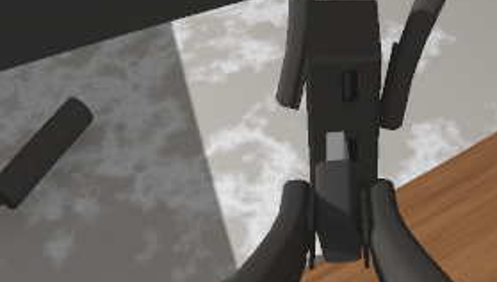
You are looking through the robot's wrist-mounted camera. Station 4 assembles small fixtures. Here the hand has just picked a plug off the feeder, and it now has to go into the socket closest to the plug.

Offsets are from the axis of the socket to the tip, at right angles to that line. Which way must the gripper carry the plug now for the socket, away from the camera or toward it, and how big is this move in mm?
Away from the camera, 1.5 mm.

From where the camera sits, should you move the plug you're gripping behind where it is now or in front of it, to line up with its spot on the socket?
Behind

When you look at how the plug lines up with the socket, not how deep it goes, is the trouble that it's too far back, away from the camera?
No

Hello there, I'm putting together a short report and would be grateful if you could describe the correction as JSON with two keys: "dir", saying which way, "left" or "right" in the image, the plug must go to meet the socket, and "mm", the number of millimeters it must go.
{"dir": "right", "mm": 3.7}

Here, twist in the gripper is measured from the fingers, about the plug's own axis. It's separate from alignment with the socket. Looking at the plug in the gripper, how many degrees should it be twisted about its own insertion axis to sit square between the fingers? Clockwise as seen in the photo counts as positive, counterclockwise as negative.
8°

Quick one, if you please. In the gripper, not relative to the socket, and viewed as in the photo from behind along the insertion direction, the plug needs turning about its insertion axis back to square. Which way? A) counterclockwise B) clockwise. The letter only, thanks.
B

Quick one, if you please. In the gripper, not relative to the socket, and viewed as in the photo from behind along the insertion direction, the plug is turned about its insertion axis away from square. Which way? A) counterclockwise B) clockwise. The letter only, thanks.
A

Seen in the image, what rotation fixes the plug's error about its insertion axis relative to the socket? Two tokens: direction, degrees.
clockwise 8
